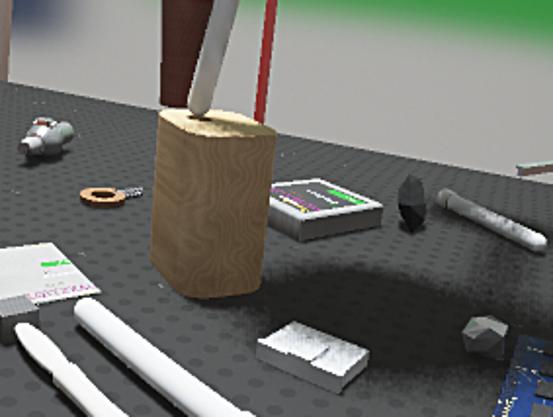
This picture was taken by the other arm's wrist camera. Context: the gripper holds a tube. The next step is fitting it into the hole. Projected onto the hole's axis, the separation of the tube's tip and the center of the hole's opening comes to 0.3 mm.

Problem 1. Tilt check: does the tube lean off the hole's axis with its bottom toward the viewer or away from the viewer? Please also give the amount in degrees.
1° away
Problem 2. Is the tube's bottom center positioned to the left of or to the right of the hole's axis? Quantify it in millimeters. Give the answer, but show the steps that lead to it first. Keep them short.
Bottom at (196, 115), hole at (199, 118)
Gap along the axis ≈ 0.3 mm
Pushed straight in, it lands at (196, 116)
Its miss has a component of 3.7 px to the left
Scale that way ≈ 2.72 px/mm
Offset = 3.7 / 2.72 = 1.4 mm
Answer: 1.4 mm left
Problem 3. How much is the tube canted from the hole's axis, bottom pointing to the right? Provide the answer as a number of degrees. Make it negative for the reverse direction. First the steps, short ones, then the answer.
Bottom at (196, 115)
30 mm back along its center line: (217, 36)
If it were straight, that would be at (203, 34)
The difference has a component of 13.7 px to the right
At about 2.75 px/mm, that's 13.7 / 2.75 = 5.0 mm
Its rear end leans asin(5.0 / 30) = 10° that way, so its bottom points to the left
Answer: -10
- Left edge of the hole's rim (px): (185, 117)
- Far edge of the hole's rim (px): (199, 115)
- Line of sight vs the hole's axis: 80°
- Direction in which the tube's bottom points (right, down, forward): [-0.28, 0.94, 0.18]
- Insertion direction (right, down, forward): [-0.11, 0.98, 0.18]
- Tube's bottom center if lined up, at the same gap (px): (199, 117)
